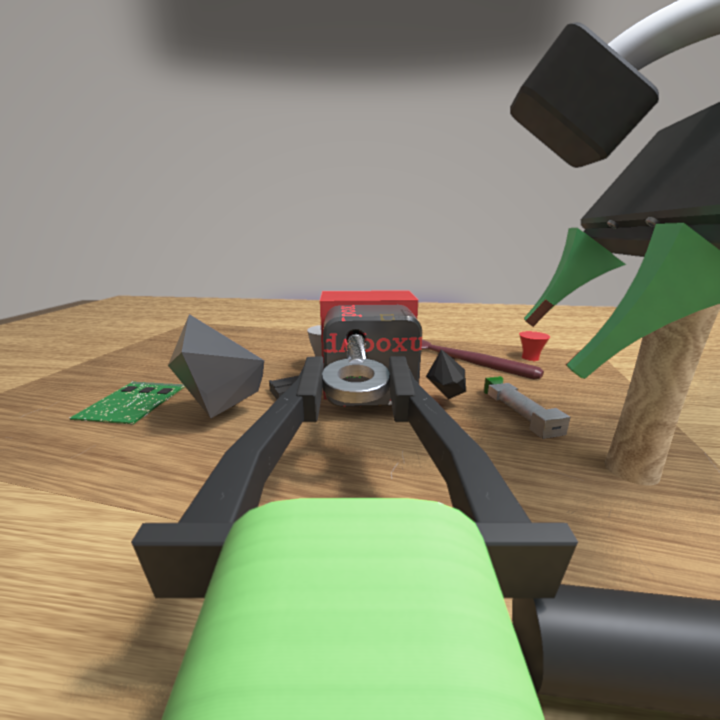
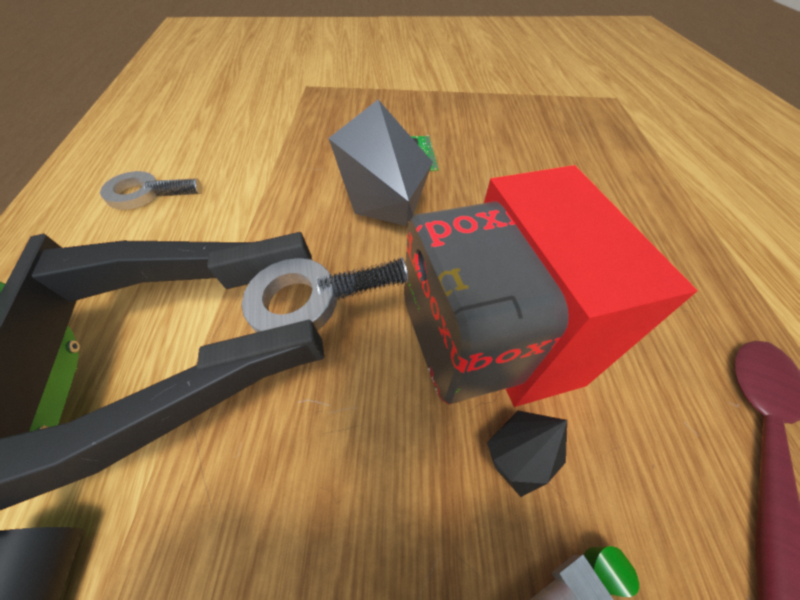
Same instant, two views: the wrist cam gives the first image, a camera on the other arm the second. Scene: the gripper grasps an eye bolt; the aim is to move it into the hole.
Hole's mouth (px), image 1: (355, 339)
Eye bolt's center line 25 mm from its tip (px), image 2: (335, 287)
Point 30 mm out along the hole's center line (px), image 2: (335, 283)
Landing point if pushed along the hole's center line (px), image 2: (420, 267)
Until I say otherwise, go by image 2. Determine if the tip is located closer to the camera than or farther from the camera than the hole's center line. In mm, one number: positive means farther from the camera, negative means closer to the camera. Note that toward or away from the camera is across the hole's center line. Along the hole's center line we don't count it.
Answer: 0.1
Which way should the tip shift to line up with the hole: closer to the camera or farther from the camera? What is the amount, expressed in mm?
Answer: 0.1 mm closer
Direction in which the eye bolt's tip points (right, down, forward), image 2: [0.97, -0.24, 0.06]
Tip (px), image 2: (405, 270)
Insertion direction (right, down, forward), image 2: [0.96, -0.21, 0.18]
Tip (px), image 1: (356, 342)
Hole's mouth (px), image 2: (420, 266)
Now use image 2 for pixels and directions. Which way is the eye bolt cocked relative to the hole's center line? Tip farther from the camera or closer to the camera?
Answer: Closer
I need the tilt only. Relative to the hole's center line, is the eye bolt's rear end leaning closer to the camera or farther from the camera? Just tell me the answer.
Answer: Farther
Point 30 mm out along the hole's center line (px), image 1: (357, 357)
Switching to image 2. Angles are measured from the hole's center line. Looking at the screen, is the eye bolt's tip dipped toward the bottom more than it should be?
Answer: No
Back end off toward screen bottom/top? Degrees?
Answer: Toward screen bottom, 2.4°
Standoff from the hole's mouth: 5.6 mm
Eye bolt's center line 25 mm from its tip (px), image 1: (356, 363)
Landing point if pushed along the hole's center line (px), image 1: (355, 339)
